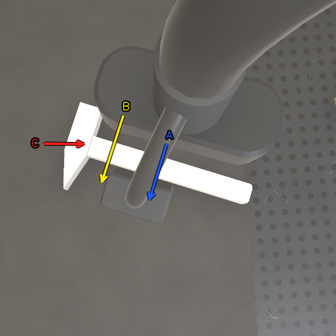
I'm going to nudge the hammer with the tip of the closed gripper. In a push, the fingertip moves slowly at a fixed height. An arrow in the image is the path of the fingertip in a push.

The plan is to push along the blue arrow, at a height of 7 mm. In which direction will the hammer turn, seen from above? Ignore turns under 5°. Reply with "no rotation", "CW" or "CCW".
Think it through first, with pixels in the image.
The push goes from (166, 144) to (149, 198).
In the image, it goes mostly down.
The center of mass is at (91, 143).
The push's line passes right of the center of mass.
Pushing down, right of the center of mass, turns it clockwise.
Answer: CW
